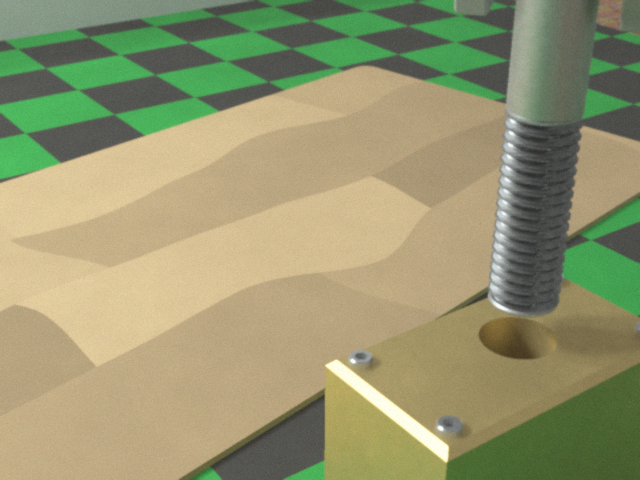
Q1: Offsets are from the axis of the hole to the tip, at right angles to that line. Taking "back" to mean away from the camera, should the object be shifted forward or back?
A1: forward

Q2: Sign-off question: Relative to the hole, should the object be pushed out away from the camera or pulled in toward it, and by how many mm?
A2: In toward the camera, 0.7 mm

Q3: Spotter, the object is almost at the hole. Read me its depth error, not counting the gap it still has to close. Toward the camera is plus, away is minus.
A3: -0.7 mm
